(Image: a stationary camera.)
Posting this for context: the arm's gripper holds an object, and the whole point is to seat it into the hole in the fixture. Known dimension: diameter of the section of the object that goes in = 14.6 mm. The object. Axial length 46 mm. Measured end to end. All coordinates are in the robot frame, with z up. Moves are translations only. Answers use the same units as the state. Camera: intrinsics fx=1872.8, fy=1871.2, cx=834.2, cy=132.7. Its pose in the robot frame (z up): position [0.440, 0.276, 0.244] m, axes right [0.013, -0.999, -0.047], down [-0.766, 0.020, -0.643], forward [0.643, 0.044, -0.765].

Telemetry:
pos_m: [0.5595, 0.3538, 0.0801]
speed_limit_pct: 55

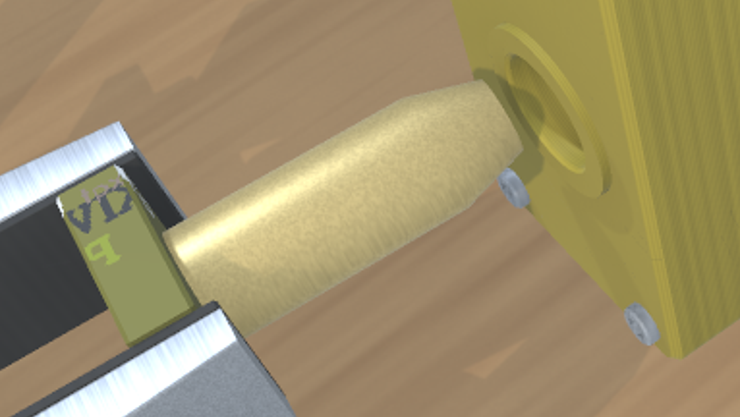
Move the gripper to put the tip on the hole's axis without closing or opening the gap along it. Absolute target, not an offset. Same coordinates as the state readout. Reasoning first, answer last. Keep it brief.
Now at [0.5595, 0.3538, 0.0801]
Move by [-0.0049, -0.0042, 0.0040]
x: 0.5595 - 0.0049 = 0.5546
y: 0.3538 - 0.0042 = 0.3496
z: 0.0801 + 0.0040 = 0.0841
Answer: [0.5546, 0.3496, 0.0841]
